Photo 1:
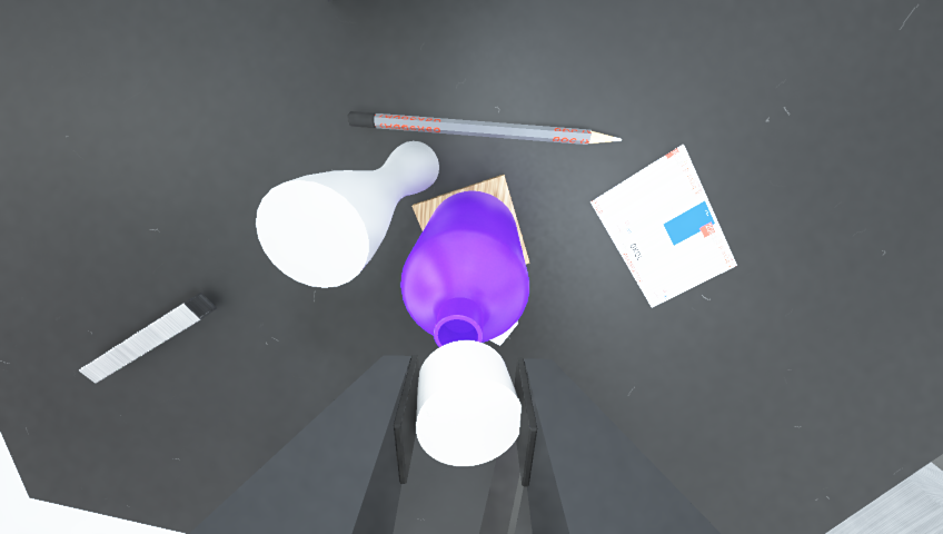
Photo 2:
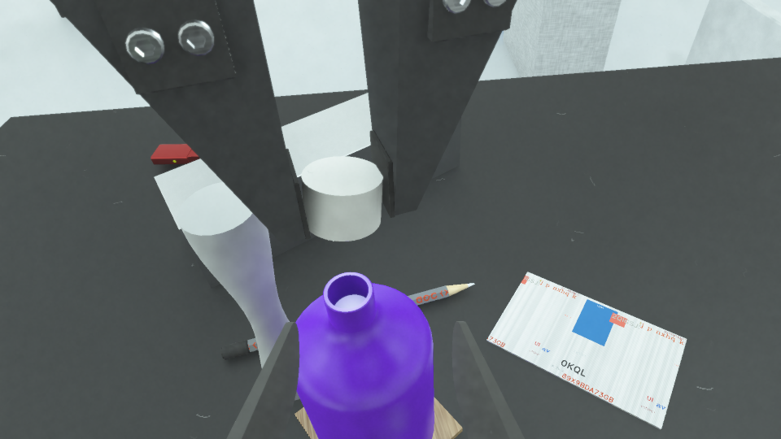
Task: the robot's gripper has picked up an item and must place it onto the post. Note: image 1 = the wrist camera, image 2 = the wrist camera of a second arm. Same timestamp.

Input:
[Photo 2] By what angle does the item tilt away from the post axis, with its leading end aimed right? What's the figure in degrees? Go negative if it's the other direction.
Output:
-9
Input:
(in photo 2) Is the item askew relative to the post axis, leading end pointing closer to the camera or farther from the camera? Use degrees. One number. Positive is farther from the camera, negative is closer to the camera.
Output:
-9
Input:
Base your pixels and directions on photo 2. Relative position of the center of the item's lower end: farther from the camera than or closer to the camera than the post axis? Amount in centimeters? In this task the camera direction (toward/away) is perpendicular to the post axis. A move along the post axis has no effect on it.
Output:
0.6 cm farther
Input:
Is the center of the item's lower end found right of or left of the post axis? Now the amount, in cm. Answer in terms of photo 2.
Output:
0.3 cm right
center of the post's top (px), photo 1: (457, 336)
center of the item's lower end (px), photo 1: (463, 379)
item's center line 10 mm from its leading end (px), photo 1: (467, 407)
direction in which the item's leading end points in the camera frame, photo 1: [-0.13, -0.30, 0.94]
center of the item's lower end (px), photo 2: (342, 219)
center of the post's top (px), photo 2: (347, 291)
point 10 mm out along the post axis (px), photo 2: (343, 271)
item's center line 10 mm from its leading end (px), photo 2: (342, 189)
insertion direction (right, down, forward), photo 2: [0.07, 0.71, 0.70]
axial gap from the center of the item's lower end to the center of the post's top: 2.6 cm
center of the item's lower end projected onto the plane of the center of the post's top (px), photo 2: (353, 274)
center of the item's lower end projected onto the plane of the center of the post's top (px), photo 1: (469, 321)
